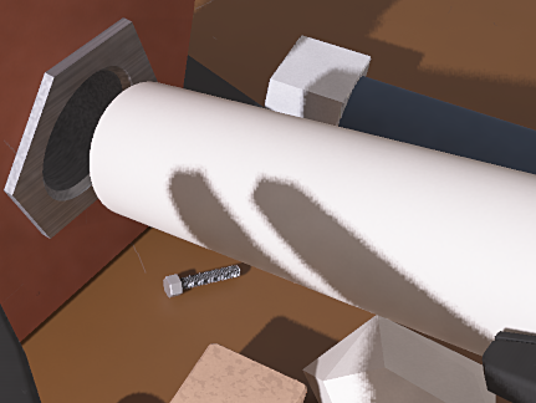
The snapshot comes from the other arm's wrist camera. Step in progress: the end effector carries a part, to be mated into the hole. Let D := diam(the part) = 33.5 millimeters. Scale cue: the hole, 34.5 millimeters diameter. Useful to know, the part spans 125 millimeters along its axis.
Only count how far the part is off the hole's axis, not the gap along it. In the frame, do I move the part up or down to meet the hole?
down
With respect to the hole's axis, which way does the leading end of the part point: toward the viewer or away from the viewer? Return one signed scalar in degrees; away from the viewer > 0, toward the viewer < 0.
+20
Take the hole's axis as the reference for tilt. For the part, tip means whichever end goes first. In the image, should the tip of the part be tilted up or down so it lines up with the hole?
up
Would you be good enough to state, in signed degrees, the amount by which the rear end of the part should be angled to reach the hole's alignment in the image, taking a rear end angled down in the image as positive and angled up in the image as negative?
+7°
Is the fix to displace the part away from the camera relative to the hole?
Yes
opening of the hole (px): (89, 135)
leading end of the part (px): (140, 149)
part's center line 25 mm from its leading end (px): (215, 173)
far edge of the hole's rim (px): (114, 148)
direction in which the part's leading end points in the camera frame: [-0.62, -0.33, 0.71]
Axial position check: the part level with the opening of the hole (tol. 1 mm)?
no
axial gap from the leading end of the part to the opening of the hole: 19 mm
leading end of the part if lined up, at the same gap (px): (147, 166)
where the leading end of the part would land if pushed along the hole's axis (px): (80, 118)
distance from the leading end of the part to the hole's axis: 9 mm
